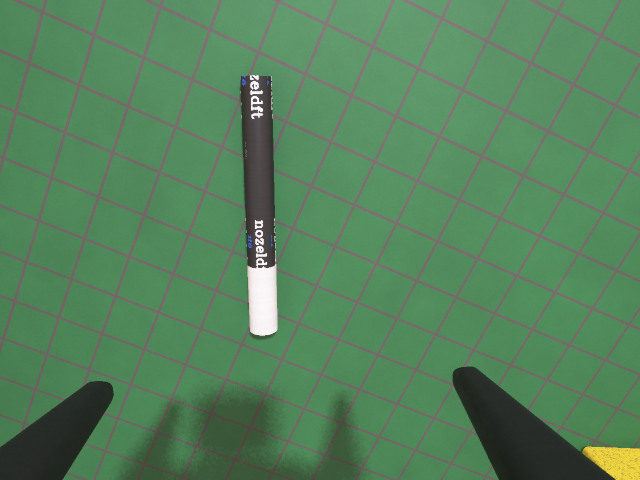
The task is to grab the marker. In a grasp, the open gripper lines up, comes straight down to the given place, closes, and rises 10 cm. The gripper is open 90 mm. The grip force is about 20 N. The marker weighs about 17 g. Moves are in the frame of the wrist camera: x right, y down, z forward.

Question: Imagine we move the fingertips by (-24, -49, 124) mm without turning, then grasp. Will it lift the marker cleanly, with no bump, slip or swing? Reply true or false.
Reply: false

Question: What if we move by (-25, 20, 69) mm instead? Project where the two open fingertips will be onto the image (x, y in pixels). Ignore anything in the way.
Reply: (124, 386) and (346, 377)

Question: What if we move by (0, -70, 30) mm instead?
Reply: (151, 146) and (427, 136)

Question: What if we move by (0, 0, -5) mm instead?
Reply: (105, 396) and (457, 382)
